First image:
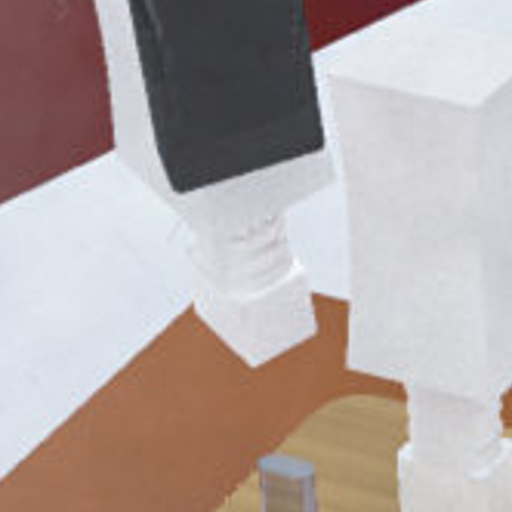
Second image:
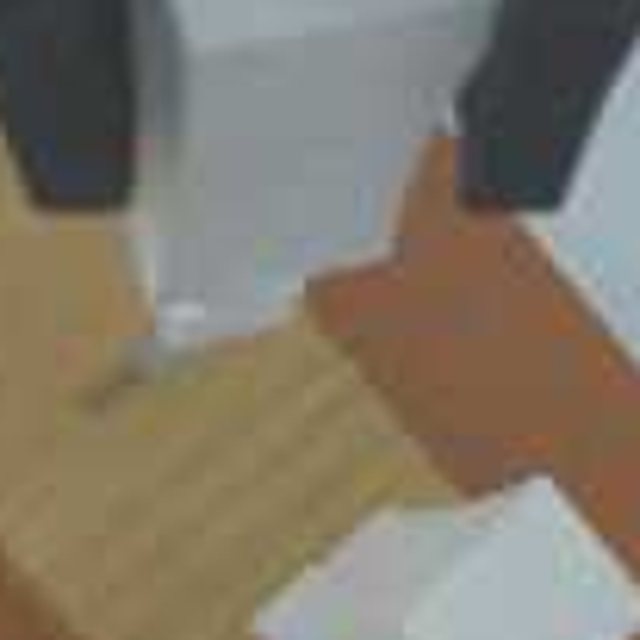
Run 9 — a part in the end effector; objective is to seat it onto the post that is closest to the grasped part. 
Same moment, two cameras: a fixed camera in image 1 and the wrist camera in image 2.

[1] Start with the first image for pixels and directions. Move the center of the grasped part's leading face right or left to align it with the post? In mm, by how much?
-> 2.0 mm right

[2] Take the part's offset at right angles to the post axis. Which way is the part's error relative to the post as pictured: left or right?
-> Left

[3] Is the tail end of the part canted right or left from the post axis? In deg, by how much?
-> 5° left

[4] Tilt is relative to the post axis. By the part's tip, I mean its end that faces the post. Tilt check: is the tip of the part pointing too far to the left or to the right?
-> right

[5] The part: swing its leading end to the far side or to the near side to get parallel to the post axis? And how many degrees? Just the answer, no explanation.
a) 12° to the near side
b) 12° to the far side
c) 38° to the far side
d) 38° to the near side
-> a

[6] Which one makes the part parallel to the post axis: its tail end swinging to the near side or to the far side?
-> far side

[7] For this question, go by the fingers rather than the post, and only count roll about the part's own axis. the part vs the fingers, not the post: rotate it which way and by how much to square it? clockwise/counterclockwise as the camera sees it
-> clockwise, 17°

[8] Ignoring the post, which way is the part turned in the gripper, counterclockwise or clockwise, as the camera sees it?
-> It's turned counterclockwise in the gripper.

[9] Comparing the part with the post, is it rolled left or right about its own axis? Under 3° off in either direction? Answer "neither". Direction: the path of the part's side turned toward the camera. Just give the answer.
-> left

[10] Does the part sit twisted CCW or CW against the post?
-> It sits twisted 27° CW.
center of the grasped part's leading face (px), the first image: x=256, y=322
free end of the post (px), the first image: x=286, y=466
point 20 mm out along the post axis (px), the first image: x=274, y=314
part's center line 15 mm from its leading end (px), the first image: x=237, y=224
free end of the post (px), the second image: x=162, y=351
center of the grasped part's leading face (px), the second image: x=217, y=296
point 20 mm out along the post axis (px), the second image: x=211, y=313
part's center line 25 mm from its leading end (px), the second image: x=246, y=186
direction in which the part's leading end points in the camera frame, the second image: [-0.13, 0.32, 0.94]
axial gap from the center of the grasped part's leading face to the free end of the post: 19.0 mm
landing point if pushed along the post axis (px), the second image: x=170, y=334
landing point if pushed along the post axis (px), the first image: x=267, y=466
